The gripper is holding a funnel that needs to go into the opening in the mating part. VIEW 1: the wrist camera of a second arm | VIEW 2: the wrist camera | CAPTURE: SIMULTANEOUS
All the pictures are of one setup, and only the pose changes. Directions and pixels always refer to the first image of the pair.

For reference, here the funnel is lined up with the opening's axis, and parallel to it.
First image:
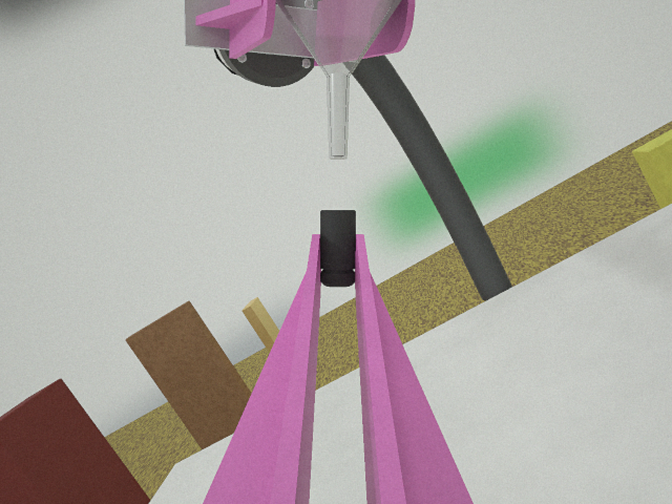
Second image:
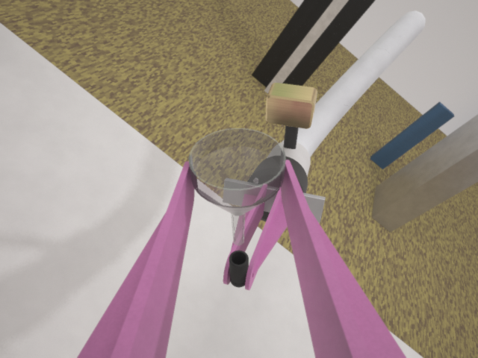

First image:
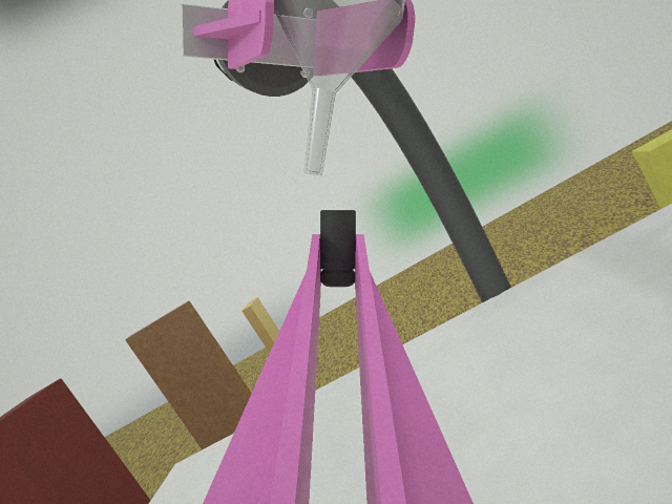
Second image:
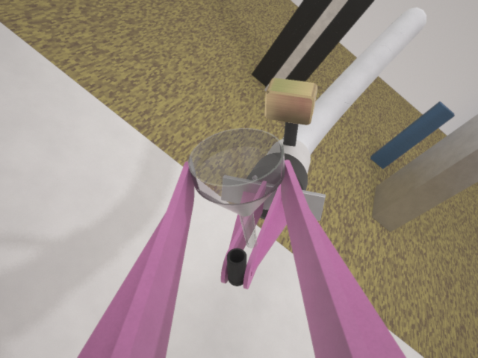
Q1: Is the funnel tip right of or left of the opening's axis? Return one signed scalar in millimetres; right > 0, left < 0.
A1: -7.8

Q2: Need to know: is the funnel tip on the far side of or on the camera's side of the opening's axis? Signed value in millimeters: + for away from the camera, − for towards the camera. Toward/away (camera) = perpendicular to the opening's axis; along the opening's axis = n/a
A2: -2.2

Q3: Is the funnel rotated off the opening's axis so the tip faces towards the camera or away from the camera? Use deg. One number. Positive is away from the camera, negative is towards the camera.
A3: +1

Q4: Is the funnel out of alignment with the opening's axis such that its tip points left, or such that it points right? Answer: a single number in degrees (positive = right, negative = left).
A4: -8

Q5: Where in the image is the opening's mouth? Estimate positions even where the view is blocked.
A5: (338, 210)

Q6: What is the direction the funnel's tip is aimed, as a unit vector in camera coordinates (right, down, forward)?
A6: [-0.14, 0.98, 0.10]

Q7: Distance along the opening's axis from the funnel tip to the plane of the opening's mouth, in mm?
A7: 11.1 mm

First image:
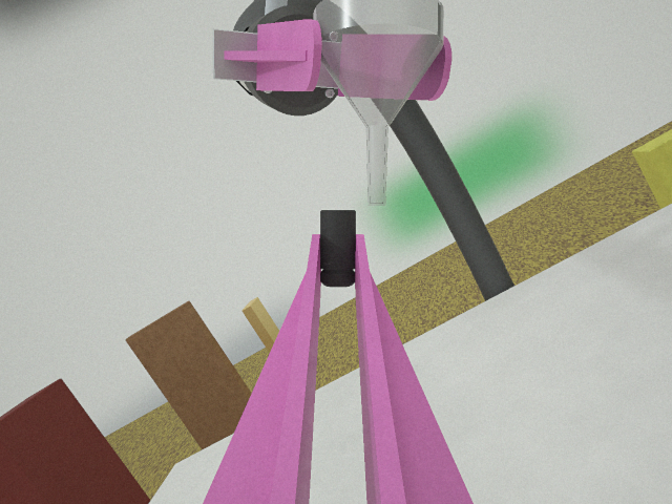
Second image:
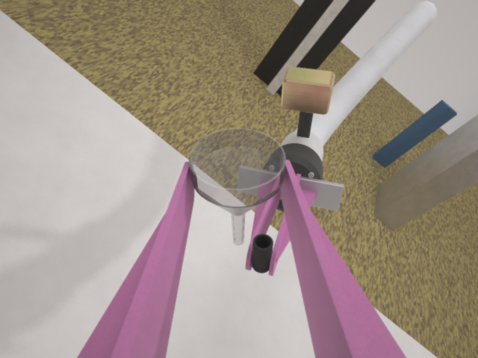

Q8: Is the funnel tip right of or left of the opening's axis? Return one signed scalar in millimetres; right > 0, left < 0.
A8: +12.4

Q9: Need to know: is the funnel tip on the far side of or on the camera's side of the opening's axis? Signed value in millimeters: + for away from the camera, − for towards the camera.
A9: +4.9

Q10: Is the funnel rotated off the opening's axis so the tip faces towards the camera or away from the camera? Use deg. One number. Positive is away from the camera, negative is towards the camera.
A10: 0

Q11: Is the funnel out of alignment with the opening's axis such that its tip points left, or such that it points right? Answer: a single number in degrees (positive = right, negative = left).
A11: 0

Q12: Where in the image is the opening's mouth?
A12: (338, 210)

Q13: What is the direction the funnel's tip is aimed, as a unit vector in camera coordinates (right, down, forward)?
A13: [0.00, 1.00, 0.08]

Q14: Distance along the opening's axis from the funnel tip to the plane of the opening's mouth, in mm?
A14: 1.4 mm
